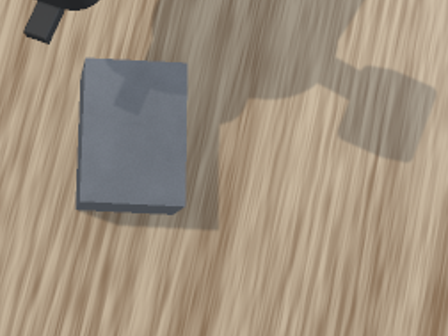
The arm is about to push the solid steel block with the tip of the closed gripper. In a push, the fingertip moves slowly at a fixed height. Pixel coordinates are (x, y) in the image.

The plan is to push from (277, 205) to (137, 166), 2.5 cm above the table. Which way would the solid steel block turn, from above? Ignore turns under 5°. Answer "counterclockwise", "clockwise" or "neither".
clockwise
